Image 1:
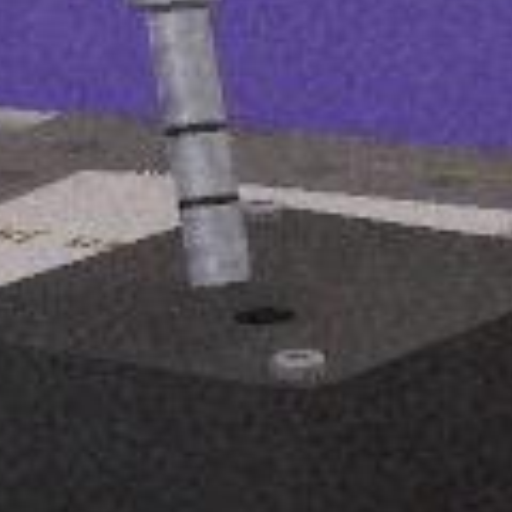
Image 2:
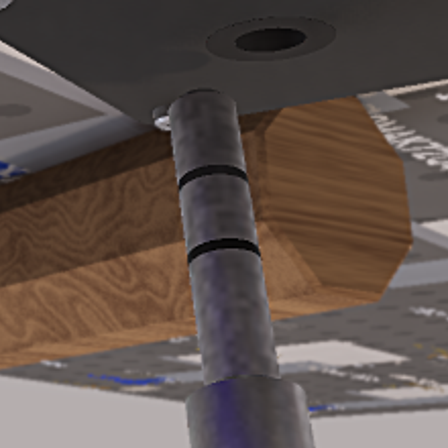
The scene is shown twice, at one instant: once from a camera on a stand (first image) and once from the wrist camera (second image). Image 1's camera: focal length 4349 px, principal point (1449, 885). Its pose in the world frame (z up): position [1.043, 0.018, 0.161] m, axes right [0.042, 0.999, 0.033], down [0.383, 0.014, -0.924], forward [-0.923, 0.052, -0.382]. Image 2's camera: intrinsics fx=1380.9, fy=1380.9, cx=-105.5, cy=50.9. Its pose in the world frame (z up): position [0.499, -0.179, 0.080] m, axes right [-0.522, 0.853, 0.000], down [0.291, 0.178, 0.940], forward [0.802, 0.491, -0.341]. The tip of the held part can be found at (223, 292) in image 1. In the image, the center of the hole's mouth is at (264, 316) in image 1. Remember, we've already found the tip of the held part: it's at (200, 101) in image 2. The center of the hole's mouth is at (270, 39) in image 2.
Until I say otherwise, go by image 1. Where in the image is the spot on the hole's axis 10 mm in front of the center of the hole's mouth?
(258, 224)

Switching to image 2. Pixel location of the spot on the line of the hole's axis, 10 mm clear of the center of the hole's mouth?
(280, 142)

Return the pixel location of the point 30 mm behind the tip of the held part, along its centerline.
(245, 400)

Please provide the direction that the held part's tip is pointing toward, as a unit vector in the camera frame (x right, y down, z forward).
[0.01, -0.81, 0.58]

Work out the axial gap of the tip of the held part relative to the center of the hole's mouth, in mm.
4.5 mm

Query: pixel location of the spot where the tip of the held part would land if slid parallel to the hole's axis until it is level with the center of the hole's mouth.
(197, 57)

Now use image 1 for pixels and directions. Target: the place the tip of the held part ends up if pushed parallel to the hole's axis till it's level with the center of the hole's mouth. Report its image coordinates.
(227, 334)

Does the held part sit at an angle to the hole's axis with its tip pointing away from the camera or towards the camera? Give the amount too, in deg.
Towards, 15°

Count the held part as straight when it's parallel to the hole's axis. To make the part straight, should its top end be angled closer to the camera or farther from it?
It should be angled closer to the camera.

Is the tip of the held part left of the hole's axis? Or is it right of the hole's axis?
Left

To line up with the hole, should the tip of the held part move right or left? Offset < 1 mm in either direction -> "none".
Right

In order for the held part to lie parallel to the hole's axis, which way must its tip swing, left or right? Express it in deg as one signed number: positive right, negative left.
-5

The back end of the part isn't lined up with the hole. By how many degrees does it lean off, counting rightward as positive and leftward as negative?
-5°

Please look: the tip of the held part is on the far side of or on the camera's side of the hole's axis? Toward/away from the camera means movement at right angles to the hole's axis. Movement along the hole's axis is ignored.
Camera's side

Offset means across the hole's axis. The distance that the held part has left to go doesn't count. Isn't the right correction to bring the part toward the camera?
No
